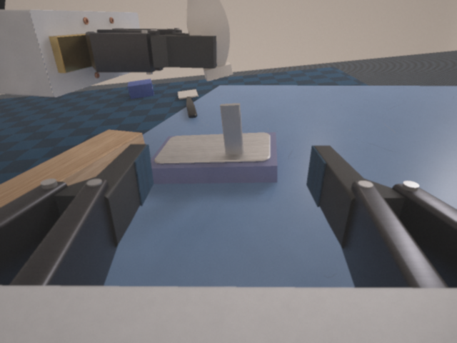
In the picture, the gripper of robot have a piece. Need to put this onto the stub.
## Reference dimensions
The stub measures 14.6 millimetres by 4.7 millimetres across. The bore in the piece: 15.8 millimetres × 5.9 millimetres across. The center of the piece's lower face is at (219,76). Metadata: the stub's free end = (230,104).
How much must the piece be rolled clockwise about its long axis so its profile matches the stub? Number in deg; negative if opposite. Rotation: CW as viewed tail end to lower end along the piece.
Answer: 18

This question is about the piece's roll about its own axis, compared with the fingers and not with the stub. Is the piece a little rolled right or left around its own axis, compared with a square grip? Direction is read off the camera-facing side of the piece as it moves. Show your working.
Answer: Across its lower end, its midline runs from (206,80) to (232,73)
Square in the fingers, that would run from (206,78) to (232,74)
So it's rolled about 22° right
Answer: Right

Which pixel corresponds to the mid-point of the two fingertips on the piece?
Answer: (219,50)

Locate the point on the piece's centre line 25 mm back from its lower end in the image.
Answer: (211,43)

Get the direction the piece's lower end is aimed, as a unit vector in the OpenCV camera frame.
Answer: [0.21, 0.84, 0.49]

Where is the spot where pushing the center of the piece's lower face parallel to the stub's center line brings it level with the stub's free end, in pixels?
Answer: (221,93)

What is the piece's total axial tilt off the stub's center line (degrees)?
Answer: 7
